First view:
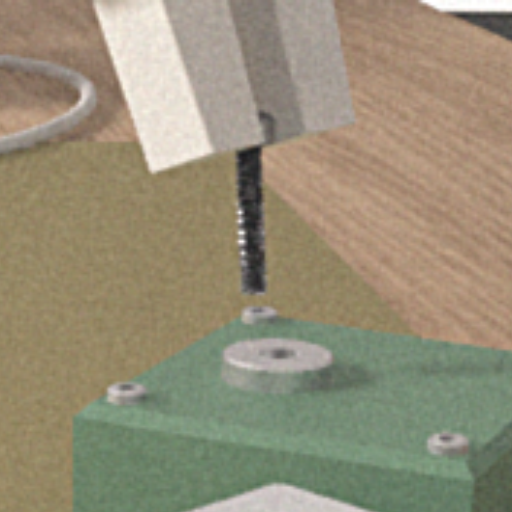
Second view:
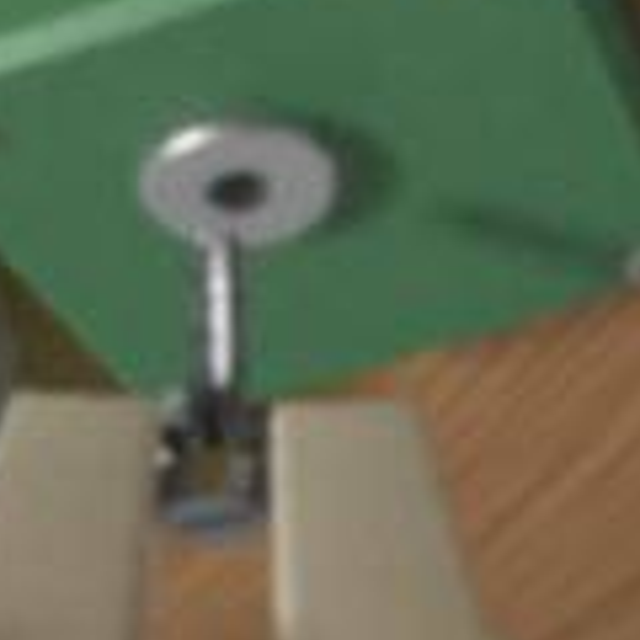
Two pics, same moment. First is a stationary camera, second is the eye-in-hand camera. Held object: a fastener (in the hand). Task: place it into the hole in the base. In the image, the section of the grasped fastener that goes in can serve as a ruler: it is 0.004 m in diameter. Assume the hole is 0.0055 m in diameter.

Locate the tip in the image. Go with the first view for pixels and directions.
(254, 292)
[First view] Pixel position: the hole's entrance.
(278, 353)
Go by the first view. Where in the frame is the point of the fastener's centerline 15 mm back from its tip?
(249, 187)
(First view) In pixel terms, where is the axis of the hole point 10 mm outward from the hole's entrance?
(280, 284)
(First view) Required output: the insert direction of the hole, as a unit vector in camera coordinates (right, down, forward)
[-0.05, 0.92, 0.39]
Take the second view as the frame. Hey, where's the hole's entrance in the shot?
(239, 192)
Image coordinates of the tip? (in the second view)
(219, 248)
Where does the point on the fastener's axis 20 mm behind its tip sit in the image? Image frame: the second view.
(215, 462)
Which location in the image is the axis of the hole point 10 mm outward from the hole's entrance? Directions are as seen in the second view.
(245, 288)
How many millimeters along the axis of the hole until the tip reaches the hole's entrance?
8 mm
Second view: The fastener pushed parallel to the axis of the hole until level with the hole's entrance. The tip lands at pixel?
(215, 167)
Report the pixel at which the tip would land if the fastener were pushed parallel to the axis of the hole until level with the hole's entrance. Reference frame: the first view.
(252, 350)
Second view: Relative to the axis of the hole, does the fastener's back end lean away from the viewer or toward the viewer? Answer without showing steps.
Toward
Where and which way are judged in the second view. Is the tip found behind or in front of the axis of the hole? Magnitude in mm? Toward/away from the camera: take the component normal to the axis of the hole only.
In front, 3 mm
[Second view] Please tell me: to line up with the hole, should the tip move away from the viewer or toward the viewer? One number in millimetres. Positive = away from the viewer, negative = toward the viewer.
+3
